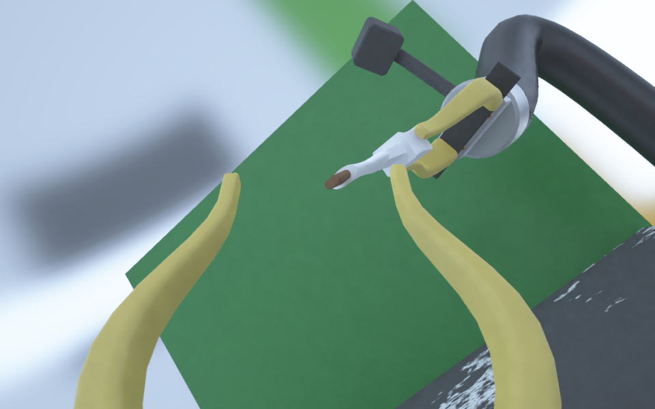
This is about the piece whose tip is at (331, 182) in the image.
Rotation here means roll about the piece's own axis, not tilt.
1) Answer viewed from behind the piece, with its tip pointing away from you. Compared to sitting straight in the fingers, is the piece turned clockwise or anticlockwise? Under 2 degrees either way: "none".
anticlockwise

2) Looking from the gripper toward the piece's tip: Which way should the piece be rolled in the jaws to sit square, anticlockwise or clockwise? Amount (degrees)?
clockwise, 15 degrees

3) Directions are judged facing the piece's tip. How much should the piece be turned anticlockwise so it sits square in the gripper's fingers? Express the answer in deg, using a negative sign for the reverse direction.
15
